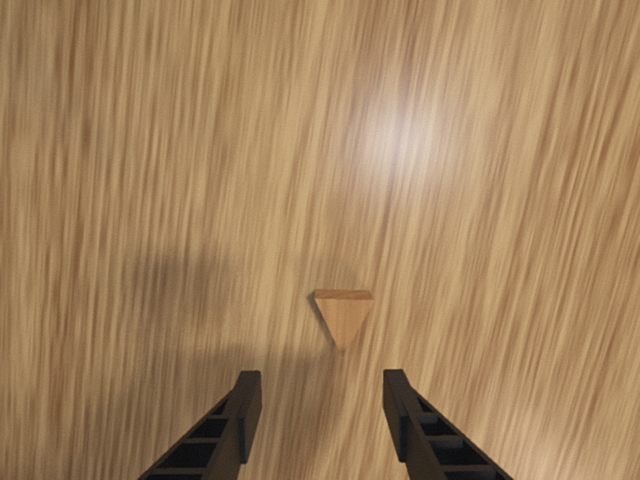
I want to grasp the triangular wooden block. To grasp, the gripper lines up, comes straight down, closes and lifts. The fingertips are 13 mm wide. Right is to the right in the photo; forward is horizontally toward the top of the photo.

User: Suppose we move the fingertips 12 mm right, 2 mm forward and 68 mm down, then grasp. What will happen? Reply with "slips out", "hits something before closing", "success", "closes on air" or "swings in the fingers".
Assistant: success

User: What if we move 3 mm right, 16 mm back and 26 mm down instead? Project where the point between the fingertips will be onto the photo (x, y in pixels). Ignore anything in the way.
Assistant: [328, 391]

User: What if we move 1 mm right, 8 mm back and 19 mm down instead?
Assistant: [324, 383]

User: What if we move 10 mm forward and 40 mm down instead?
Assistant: [321, 322]

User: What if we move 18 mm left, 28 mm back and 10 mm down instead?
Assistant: [277, 439]

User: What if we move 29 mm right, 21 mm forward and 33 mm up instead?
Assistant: [432, 383]

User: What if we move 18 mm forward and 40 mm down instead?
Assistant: [321, 305]

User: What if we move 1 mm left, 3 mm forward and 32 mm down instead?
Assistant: [318, 342]
